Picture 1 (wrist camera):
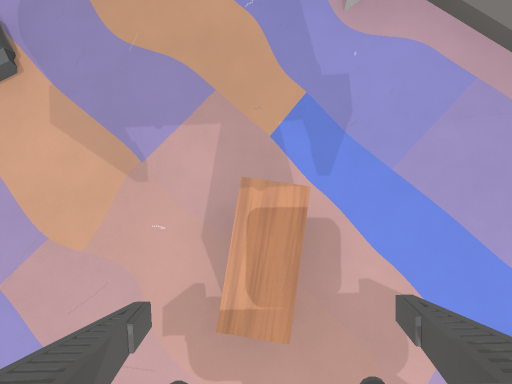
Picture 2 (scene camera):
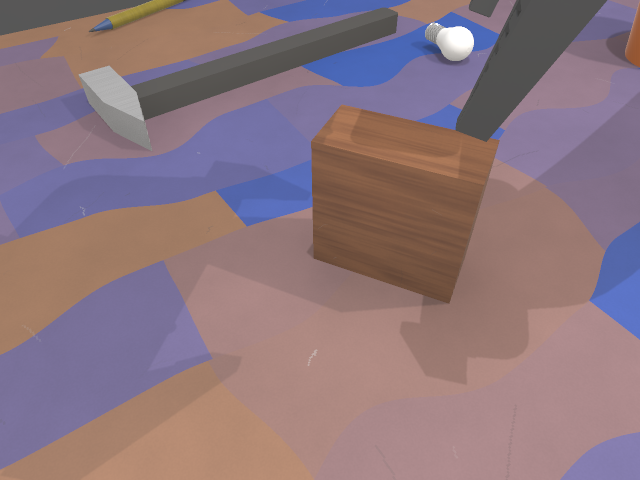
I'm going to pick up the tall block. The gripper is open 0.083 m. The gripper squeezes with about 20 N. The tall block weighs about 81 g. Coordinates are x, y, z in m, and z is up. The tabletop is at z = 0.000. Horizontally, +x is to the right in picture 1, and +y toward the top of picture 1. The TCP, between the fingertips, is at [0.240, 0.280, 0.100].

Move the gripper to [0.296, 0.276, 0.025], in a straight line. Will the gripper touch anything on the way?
Yes

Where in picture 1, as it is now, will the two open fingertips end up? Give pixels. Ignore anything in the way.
[300, 310] and [467, 305]

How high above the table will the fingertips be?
0.025 m

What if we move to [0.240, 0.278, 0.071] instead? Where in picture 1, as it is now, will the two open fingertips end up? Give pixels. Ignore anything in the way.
[170, 312] and [375, 307]

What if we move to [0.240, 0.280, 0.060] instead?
[176, 306] and [370, 301]

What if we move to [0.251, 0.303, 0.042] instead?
[207, 254] and [382, 249]
